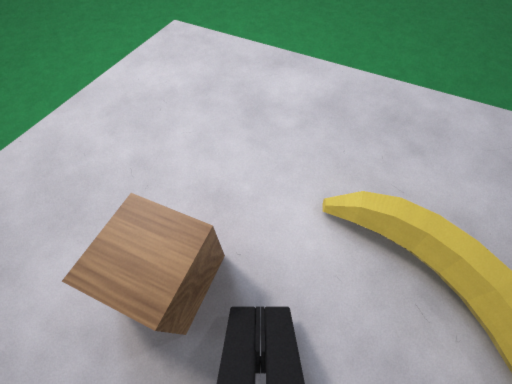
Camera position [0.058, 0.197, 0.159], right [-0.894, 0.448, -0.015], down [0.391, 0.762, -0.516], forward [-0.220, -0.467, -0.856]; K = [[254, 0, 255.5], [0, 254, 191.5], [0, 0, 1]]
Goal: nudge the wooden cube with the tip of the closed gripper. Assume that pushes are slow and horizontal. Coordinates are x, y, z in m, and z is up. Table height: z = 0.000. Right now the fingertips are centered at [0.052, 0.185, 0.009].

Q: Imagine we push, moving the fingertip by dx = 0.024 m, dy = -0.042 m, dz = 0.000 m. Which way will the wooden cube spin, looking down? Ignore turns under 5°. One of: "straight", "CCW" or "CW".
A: CCW
